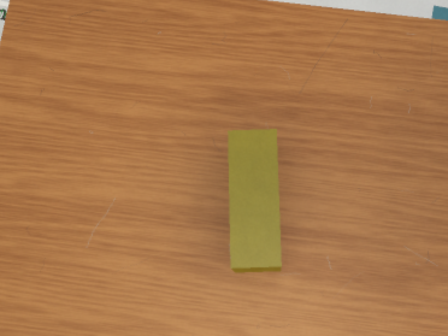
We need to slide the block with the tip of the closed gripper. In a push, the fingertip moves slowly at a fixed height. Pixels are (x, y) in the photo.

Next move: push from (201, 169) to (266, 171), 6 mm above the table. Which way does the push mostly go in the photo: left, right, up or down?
right

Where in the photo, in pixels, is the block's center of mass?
(255, 202)

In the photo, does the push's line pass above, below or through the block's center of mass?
Above it

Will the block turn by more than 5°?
Yes.
